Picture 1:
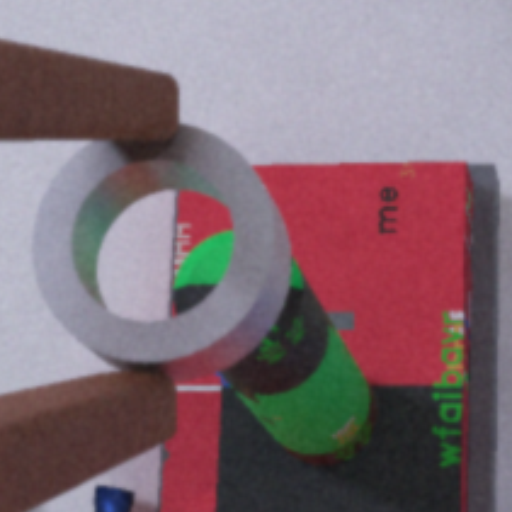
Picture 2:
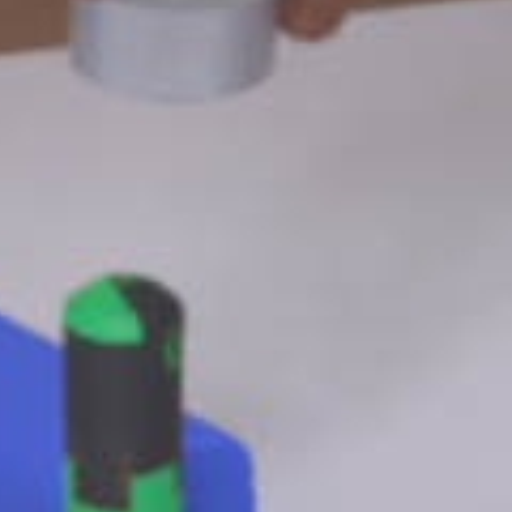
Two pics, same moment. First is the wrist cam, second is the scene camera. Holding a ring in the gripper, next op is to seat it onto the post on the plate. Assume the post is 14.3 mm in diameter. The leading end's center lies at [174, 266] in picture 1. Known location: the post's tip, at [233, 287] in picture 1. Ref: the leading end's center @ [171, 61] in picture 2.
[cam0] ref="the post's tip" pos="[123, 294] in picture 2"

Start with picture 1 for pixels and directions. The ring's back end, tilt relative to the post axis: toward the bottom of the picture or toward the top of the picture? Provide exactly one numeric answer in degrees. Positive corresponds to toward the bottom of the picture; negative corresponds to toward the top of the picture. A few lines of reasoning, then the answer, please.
Leading end at [174, 266]
10 mm back along its center line: [152, 240]
If it were straight, that would be at [150, 235]
The difference has a component of 5.0 px toward the bottom of the picture
At about 10.48 px/mm, that's 5.0 / 10.48 = 0.5 mm
Its back end leans asin(0.5 / 10) = 3° that way, so its leading end points toward the top of the picture
Answer: +3

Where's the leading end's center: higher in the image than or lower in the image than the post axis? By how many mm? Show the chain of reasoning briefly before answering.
Leading end at [174, 266], post at [233, 287]
Gap along the axis ≈ 28.0 mm
Pushed straight on, it lands at [231, 338]
Its miss has a component of 51.0 px toward the bottom of the picture
Scale that way ≈ 8.99 px/mm
Offset = 51.0 / 8.99 = 5.7 mm
Answer: Lower, 5.7 mm
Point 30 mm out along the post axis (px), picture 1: [173, 203]
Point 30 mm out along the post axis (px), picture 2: [123, 52]
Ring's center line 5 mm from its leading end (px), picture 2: [173, 18]
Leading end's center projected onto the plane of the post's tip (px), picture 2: [168, 285]
